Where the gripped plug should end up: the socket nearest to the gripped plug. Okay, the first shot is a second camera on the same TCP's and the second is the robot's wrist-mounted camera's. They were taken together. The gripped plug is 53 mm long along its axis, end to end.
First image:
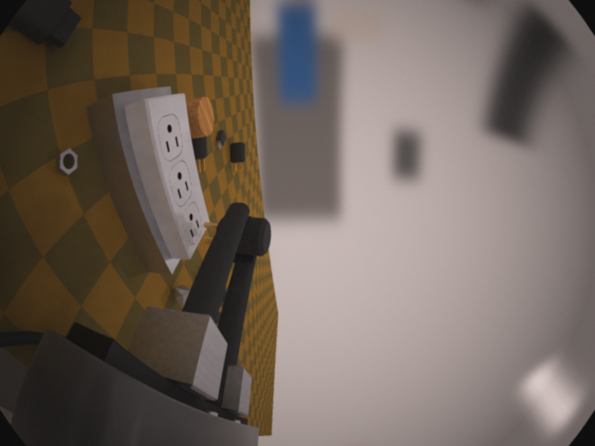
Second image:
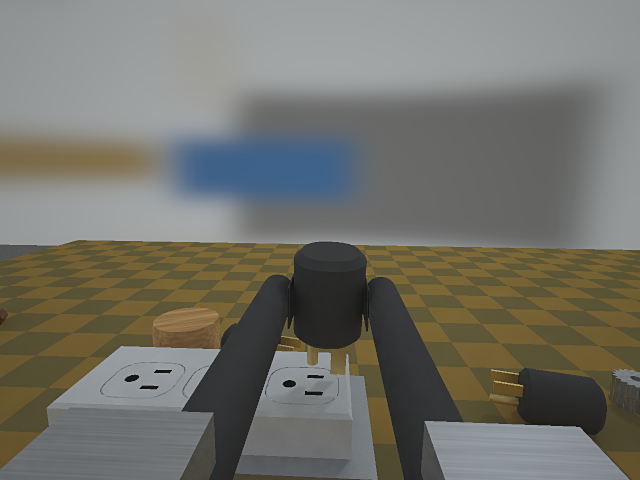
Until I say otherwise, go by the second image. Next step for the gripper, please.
Swing the gripped plug's tail end 9° further from the camera, pivoting on its tip. Move the gripped plug 9.9 mm to the left and 2.8 mm nearer to the camera. Then slide it straight in.
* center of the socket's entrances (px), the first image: (193, 223)
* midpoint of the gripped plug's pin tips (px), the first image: (206, 230)
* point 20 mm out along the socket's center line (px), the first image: (215, 222)
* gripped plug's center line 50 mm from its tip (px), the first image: (263, 237)
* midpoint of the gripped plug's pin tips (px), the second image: (325, 363)
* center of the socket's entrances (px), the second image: (302, 384)
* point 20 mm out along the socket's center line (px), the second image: (303, 341)
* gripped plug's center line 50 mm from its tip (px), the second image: (330, 257)
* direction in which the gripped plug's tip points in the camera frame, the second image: [-0.03, 0.94, 0.33]
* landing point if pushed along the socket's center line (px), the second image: (325, 380)
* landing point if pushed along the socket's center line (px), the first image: (197, 230)
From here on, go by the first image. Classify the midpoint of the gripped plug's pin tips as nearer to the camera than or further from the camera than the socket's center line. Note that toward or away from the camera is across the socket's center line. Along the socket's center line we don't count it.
further
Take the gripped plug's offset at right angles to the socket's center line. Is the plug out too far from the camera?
Yes
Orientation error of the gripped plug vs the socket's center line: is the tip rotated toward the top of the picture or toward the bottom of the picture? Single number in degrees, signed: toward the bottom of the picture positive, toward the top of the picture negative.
-6
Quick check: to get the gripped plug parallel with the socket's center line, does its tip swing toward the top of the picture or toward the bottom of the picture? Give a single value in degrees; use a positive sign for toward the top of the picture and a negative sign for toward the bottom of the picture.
-6
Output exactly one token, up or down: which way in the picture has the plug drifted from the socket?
down
